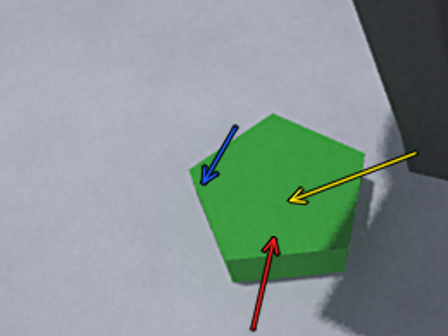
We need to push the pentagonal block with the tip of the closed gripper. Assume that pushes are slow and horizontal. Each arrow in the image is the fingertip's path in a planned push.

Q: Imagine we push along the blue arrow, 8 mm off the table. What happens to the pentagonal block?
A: It slides, and turns counterclockwise by about 20° (seen from above).
